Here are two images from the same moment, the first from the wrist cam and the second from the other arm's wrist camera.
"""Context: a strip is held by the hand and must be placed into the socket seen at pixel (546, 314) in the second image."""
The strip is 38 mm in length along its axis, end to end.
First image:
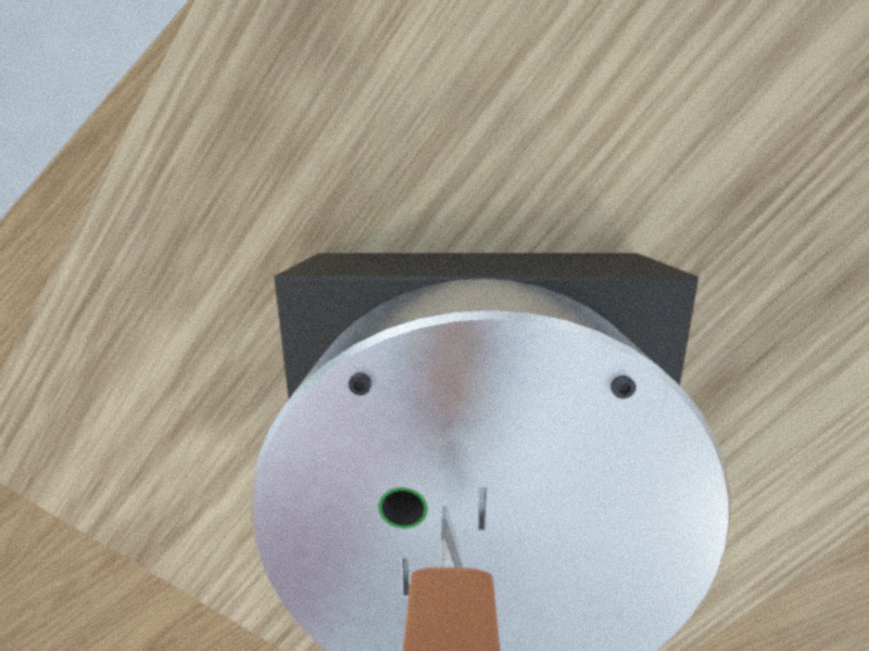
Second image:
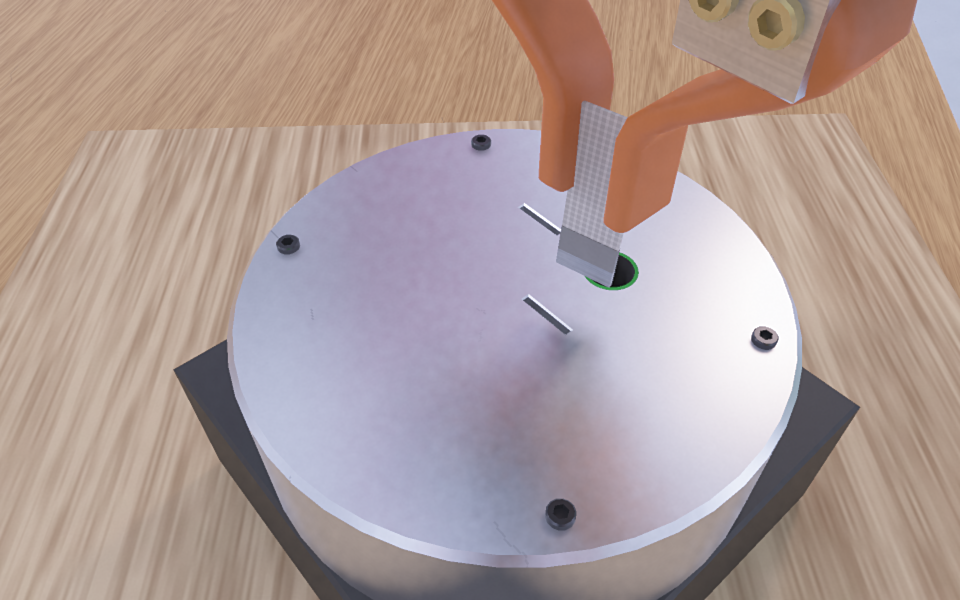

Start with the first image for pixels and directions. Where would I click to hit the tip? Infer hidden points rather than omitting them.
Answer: (452,528)
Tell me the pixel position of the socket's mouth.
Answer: (482,510)
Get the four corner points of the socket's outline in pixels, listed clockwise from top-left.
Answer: (479,488), (486,488), (484,531), (478,531)
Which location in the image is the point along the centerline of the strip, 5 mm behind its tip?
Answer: (451,545)
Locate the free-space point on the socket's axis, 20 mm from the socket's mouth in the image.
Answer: (488,581)
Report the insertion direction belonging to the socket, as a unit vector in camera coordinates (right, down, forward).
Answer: [0.04, -0.30, 0.95]
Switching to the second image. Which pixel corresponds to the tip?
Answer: (583,273)
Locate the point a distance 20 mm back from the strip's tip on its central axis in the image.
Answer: (598,196)
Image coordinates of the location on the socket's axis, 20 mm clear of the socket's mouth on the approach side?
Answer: (553,241)
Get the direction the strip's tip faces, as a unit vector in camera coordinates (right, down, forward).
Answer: [-0.03, 0.64, 0.77]
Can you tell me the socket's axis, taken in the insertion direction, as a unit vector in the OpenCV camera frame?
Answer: [0.01, 0.67, 0.74]
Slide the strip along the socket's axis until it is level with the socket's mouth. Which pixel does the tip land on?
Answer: (579,302)
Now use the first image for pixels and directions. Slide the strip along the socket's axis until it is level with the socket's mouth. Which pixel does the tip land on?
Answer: (452,501)
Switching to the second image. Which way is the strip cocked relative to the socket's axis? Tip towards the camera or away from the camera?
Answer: away
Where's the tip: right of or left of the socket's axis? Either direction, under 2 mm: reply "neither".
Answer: right
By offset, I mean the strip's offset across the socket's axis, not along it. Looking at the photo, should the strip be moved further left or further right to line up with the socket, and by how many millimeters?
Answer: Further left, 6.3 mm
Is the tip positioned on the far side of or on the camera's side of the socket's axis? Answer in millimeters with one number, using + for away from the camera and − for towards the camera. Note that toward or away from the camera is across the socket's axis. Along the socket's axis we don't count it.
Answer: 4.1
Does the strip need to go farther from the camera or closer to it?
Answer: Closer to the camera, by 4.1 mm.
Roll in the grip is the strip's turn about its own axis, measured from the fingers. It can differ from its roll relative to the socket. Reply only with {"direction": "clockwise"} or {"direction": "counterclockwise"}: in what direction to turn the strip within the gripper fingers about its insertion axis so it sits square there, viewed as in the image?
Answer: {"direction": "clockwise"}
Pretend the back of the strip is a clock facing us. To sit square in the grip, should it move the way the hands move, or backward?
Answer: It should move the way the hands move, 16.2°.
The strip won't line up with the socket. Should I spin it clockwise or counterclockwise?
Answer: Spin it 16.2° clockwise.
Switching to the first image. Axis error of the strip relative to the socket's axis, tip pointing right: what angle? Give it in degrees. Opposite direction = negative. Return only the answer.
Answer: -0.2
